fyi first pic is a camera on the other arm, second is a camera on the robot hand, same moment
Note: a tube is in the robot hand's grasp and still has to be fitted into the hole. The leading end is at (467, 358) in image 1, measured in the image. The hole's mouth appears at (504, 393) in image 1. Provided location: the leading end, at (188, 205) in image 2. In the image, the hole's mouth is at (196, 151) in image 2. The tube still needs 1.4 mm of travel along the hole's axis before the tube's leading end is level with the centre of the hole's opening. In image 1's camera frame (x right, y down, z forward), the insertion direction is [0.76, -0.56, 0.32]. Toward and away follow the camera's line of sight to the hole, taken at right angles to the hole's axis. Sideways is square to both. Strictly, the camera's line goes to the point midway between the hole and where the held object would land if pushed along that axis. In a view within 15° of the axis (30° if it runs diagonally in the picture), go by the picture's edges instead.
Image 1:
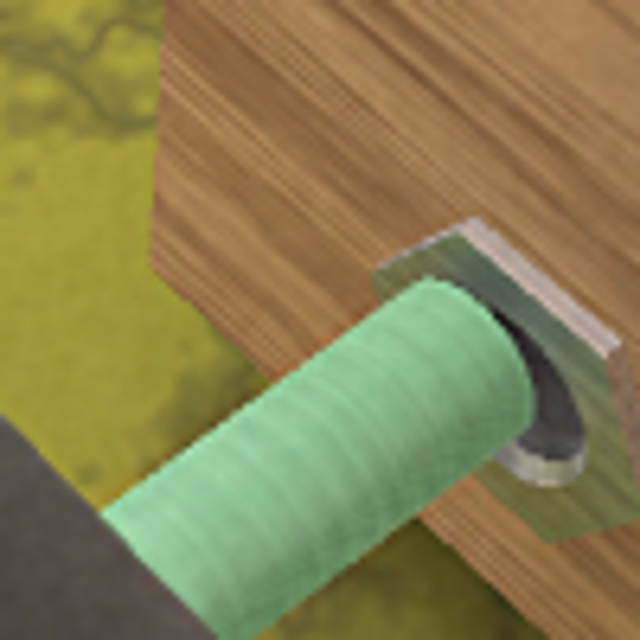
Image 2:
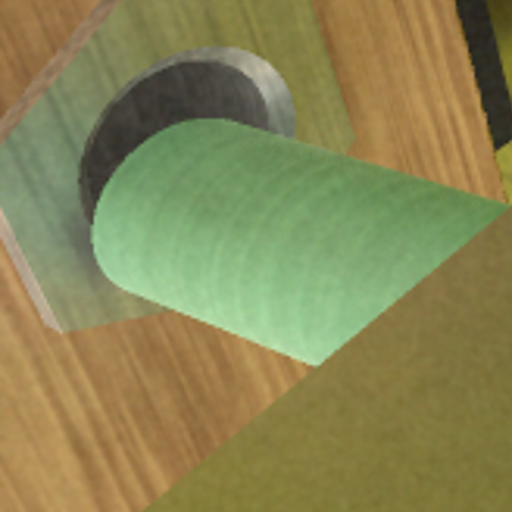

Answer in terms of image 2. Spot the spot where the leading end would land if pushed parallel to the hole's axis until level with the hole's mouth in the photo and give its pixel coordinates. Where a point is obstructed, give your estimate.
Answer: (176, 201)
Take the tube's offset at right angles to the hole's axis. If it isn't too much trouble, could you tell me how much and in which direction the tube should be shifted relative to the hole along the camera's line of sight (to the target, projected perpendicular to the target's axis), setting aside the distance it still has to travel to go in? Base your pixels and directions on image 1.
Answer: 1 mm away from the camera
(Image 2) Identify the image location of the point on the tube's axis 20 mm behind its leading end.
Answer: (370, 269)
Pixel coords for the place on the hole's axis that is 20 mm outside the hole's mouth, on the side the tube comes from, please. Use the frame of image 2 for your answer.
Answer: (375, 209)
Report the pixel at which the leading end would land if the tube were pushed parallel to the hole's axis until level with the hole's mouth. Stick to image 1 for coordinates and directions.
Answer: (480, 348)
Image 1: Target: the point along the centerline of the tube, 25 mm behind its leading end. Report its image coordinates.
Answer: (222, 541)
